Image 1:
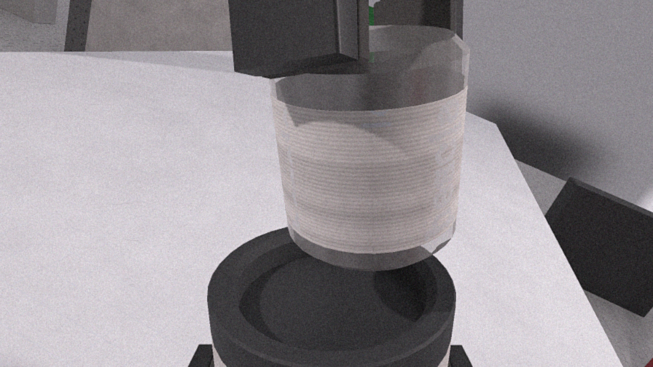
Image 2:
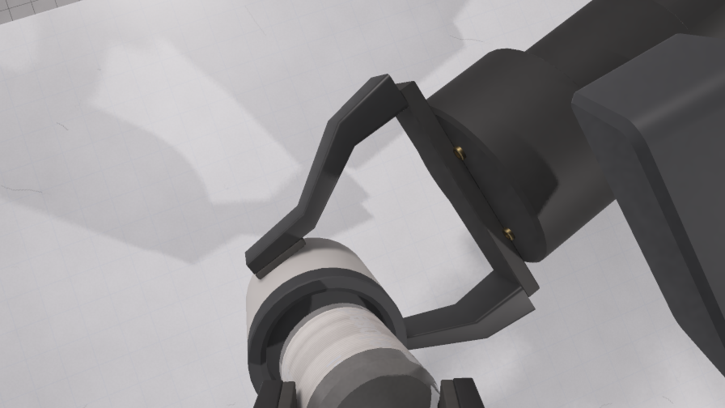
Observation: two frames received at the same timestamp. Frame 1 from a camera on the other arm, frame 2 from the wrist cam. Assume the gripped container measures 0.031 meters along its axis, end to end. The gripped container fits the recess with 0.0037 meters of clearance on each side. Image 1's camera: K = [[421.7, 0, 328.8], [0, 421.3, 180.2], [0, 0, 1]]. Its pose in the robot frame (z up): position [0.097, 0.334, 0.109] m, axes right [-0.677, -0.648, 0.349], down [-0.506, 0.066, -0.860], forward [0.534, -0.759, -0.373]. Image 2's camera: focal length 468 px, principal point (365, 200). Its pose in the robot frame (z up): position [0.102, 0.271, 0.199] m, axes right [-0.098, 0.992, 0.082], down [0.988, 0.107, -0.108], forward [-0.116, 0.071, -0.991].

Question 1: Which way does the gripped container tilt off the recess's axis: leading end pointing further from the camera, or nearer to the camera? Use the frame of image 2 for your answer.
Nearer
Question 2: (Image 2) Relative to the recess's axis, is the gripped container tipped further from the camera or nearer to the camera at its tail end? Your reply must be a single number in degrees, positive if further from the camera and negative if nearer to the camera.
2
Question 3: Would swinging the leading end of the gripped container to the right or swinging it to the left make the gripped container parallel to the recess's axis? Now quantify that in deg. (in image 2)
7° right
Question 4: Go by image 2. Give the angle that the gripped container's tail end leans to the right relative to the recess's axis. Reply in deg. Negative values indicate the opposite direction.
7
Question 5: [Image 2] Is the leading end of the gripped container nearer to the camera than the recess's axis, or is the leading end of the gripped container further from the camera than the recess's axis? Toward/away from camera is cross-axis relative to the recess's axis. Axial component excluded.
Nearer
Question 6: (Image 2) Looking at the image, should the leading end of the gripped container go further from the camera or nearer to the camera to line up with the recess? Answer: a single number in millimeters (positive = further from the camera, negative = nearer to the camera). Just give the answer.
7.0
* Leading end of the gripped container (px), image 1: (370, 226)
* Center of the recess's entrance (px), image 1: (331, 275)
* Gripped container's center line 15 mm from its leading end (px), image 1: (368, 144)
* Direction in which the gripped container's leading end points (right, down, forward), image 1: [0.07, 0.89, 0.45]
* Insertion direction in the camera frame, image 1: [-0.01, 0.93, 0.36]
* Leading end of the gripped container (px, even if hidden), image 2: (333, 352)
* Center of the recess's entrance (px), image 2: (331, 353)
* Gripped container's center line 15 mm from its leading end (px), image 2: (353, 385)
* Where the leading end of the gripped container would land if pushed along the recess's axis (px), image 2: (325, 331)
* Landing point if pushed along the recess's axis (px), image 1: (367, 283)
